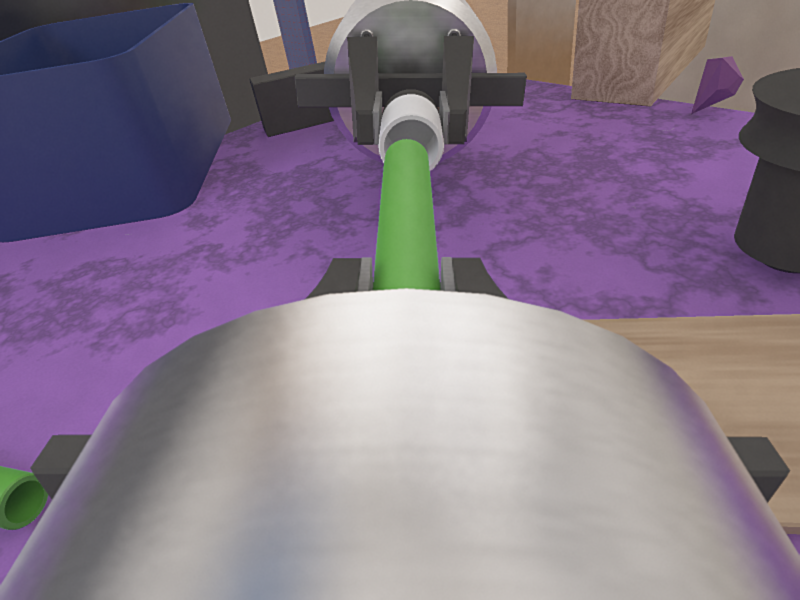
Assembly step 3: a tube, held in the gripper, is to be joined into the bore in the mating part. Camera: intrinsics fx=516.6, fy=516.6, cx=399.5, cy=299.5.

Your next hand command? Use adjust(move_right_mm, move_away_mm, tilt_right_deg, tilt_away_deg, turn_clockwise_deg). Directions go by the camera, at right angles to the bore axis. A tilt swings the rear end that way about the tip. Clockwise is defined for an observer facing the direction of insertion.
adjust(1.6, -0.8, 0, 0, 0)
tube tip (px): [406, 161]
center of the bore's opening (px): [411, 147]
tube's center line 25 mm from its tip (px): [406, 195]
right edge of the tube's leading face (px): [428, 160]
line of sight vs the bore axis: 20 degrees
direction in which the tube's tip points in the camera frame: [0.01, -0.59, 0.80]
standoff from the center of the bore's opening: 9.9 mm
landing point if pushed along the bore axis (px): [406, 149]
